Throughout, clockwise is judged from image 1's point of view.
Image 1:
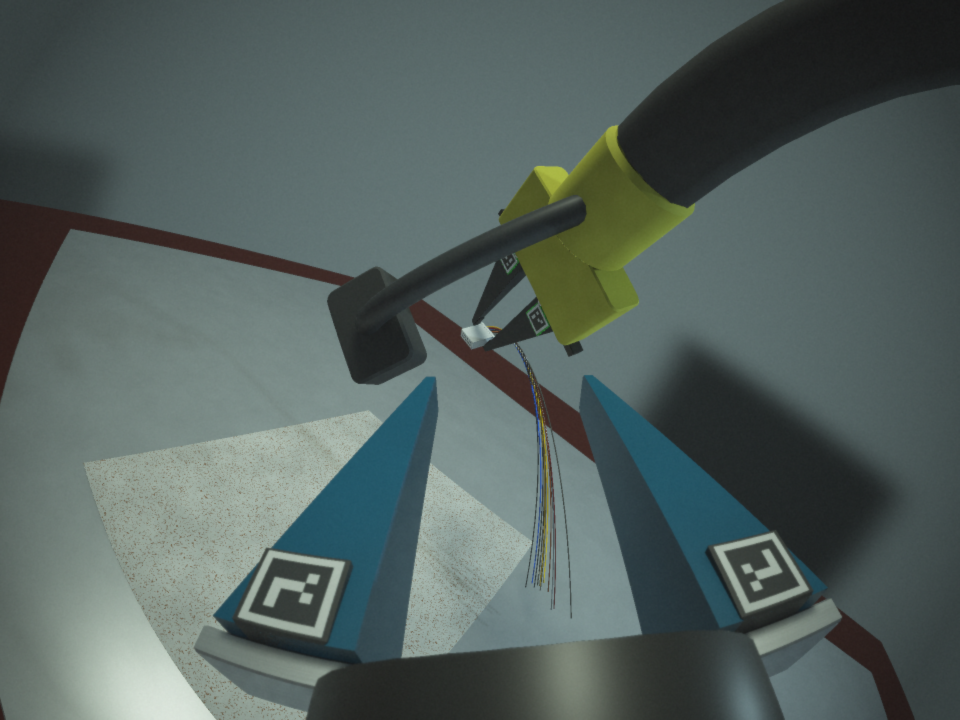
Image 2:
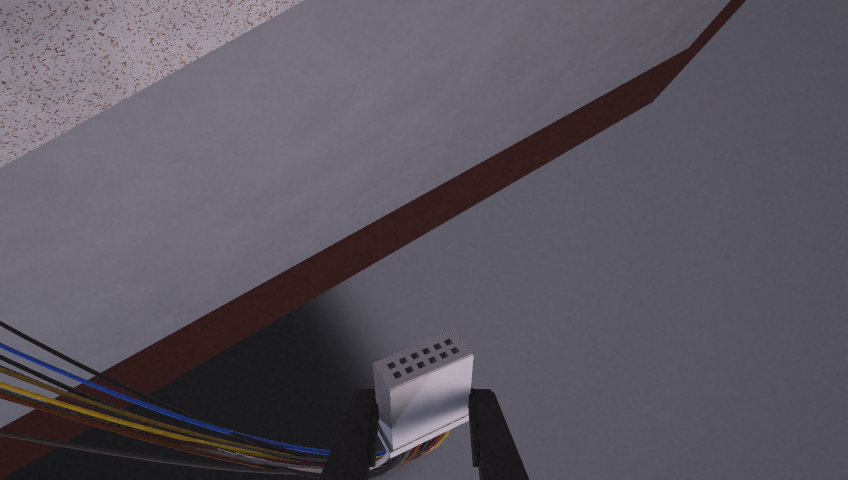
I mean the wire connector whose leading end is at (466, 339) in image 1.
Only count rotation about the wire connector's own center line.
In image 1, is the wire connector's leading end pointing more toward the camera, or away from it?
Toward
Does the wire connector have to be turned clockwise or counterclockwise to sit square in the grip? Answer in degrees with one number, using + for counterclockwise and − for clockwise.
-29
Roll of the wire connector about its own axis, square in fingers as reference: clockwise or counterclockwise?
Counterclockwise
